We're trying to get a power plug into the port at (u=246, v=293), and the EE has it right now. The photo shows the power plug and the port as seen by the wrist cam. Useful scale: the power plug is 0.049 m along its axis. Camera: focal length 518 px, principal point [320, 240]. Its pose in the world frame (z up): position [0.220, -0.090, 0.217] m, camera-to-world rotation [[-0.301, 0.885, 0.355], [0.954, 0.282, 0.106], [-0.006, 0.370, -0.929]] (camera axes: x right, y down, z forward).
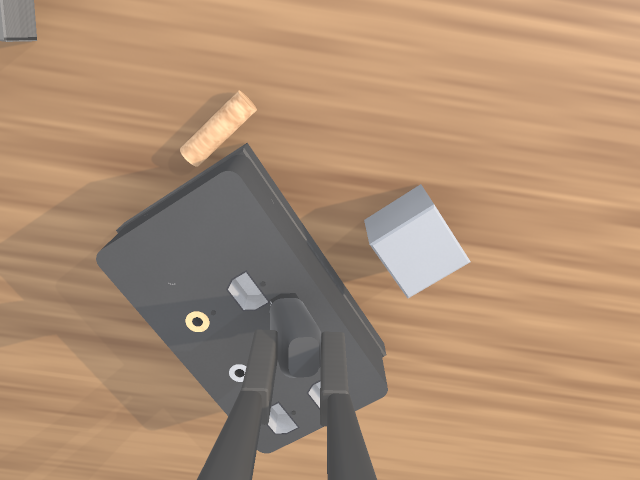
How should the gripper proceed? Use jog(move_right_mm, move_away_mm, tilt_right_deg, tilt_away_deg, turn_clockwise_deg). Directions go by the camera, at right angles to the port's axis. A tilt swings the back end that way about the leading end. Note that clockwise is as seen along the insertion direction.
jog(-15.2, -3.1, -8, 16, -34)

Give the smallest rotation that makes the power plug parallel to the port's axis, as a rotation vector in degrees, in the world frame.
[7, 16, 0]

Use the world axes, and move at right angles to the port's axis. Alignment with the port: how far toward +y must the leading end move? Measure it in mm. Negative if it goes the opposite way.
-15.4

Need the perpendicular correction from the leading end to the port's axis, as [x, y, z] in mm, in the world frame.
[-1.9, -15.4, 0.0]

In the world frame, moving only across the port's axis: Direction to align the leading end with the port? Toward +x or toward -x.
-x

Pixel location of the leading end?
[283, 311]

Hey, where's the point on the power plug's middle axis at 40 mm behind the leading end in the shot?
[299, 347]

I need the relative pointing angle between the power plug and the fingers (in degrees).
17.7 degrees

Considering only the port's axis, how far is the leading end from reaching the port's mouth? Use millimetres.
2.7 mm

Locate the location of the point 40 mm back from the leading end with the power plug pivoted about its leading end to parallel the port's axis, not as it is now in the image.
[273, 375]

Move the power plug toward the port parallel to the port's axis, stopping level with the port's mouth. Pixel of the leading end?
[283, 308]
